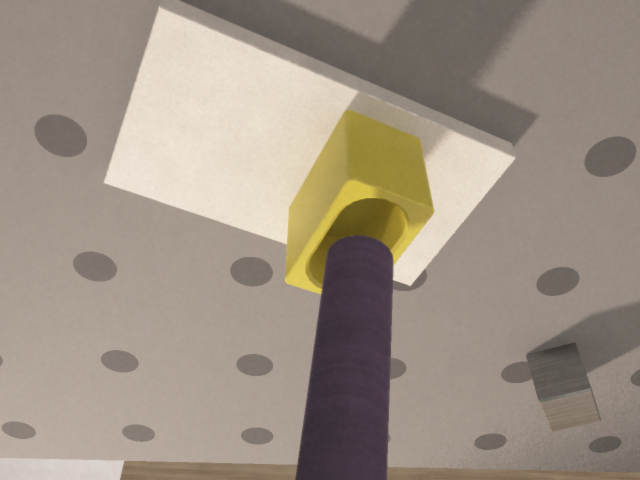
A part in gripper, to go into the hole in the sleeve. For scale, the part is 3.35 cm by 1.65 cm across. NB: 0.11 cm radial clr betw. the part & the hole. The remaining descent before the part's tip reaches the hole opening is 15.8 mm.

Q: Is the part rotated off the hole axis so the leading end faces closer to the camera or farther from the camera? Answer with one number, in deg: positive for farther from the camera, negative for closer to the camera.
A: 1.2
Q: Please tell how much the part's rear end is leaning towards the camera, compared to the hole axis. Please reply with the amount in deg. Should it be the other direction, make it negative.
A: 1.2
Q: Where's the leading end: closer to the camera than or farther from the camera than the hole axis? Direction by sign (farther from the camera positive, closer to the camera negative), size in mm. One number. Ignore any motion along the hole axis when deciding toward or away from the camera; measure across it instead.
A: -3
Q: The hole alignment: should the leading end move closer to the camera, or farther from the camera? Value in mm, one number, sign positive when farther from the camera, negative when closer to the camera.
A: 3
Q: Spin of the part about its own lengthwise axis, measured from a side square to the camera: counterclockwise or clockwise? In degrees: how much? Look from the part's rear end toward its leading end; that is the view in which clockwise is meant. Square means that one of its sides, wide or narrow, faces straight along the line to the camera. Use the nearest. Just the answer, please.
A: counterclockwise, 1.1°
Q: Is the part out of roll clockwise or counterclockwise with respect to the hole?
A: counterclockwise
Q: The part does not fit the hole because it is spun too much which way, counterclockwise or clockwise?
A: counterclockwise
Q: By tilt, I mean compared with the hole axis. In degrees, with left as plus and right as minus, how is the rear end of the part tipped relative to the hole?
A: +5.8°
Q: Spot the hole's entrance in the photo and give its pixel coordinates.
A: (356, 248)
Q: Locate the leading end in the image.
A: (358, 284)
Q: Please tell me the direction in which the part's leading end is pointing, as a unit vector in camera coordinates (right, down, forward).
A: [0.10, -0.67, 0.74]
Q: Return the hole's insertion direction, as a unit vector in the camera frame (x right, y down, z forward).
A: [0.00, -0.68, 0.73]
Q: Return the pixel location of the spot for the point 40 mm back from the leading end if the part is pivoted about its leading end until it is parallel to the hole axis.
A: (366, 424)
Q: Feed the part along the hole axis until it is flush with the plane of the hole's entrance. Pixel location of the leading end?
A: (355, 241)
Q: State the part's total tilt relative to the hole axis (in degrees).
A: 6.0°
